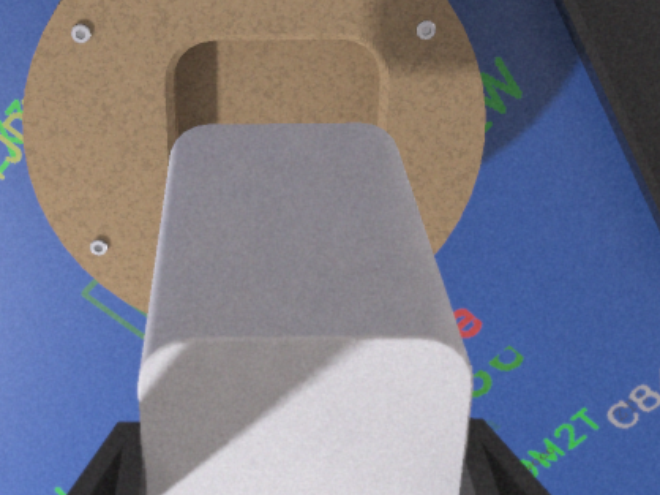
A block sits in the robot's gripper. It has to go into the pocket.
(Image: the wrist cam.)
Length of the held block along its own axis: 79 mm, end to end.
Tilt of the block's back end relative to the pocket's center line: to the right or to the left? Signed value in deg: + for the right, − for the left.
0
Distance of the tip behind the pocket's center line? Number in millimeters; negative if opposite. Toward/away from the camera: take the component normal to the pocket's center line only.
1.2
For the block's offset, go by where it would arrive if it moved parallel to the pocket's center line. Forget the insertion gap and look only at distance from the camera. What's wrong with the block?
Too far from the camera.
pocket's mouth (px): [276, 141]
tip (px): [283, 227]
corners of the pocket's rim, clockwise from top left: [171, 43], [383, 41], [372, 230], [179, 232]
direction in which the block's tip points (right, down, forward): [-0.01, -0.48, 0.88]
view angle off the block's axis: 27°
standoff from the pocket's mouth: 44.4 mm
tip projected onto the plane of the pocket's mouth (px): [276, 145]
